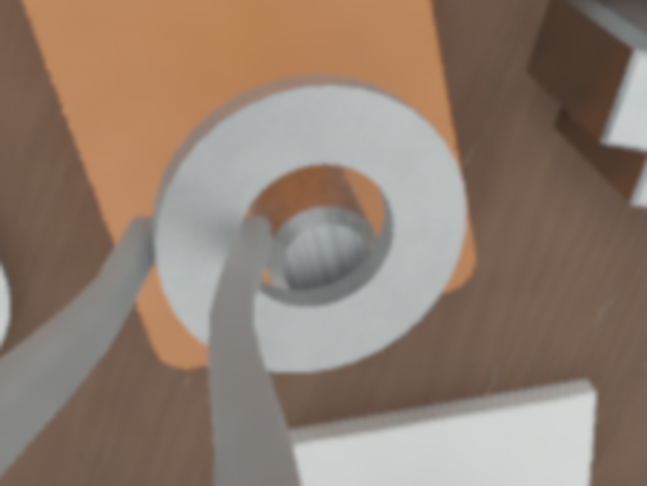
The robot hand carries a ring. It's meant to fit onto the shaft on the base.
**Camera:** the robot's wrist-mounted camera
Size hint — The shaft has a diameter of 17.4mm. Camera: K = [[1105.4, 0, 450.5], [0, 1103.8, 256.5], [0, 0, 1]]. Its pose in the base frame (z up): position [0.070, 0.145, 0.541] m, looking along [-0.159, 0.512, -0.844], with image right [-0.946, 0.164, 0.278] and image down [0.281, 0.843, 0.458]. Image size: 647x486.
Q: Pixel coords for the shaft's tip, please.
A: (326, 264)

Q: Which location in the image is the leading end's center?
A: (308, 221)

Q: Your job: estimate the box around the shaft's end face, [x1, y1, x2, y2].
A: [282, 224, 369, 302]

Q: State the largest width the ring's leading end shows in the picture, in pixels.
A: 309

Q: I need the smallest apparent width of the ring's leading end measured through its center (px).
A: 270

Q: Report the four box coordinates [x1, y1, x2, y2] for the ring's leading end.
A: [151, 74, 452, 353]

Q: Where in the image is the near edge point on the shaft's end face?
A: (311, 228)

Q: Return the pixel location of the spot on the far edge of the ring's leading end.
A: (354, 338)

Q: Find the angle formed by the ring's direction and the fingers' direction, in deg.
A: 20

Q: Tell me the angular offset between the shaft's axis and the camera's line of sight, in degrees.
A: 30

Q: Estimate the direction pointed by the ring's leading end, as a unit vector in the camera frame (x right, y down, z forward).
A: [-0.35, -0.45, 0.82]

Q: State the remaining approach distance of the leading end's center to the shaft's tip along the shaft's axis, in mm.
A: 1.7 mm

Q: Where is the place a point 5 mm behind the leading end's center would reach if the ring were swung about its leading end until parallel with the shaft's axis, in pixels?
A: (314, 237)

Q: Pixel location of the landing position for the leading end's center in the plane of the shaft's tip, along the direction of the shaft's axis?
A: (306, 216)

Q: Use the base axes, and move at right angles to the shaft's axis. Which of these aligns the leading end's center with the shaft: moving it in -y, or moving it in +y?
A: +y

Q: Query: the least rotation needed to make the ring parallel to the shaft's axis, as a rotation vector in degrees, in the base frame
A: [1, 4, 0]

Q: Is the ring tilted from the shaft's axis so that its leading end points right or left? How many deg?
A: 4° left

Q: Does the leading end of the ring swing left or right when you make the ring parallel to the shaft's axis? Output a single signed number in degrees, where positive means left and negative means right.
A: -4

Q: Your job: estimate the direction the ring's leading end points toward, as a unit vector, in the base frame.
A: [0.07, -0.01, -1.00]

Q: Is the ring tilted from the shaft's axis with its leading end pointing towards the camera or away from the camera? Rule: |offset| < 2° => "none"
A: none

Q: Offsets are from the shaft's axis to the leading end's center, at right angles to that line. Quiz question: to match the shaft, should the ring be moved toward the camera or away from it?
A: Away from it

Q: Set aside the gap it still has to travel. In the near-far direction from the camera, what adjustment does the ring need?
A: Move it farther from the camera.

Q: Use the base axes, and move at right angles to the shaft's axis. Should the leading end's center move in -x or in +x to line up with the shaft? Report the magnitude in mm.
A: 1.0 mm -x
